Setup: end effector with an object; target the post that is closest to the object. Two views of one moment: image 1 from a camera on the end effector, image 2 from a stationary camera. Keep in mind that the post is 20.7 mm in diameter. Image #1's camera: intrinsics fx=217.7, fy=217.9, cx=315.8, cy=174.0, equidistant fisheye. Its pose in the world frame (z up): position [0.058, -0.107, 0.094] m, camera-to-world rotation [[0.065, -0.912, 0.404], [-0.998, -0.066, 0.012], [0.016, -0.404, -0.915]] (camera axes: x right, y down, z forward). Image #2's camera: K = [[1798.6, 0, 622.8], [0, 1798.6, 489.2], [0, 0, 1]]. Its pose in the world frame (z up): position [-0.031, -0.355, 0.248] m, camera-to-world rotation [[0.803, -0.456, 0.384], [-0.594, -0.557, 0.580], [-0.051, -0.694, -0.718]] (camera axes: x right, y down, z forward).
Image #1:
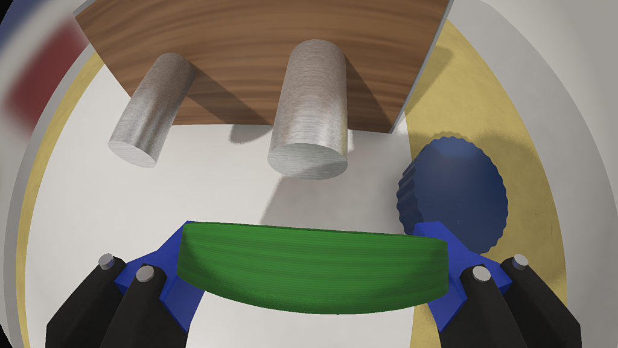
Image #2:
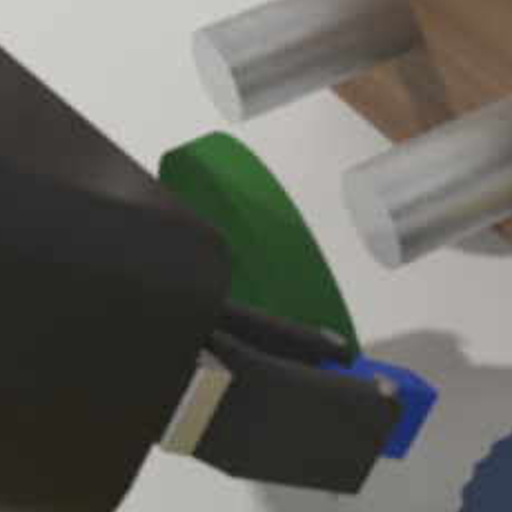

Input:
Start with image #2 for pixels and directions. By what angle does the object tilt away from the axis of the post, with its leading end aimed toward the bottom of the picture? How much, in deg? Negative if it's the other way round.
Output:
0

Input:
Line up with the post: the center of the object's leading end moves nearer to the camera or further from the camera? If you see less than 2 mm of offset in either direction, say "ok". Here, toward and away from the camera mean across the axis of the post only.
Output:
ok

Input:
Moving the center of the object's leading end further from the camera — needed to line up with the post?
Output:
Yes
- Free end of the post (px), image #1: [307, 164]
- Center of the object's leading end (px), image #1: [314, 249]
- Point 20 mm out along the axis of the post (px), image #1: [300, 243]
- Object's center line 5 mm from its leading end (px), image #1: [313, 270]
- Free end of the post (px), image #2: [370, 219]
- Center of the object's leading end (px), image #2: [283, 284]
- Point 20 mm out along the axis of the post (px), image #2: [276, 263]
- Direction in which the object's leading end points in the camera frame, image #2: [0.80, -0.45, 0.39]
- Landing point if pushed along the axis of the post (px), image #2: [381, 238]
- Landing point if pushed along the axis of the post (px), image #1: [319, 169]
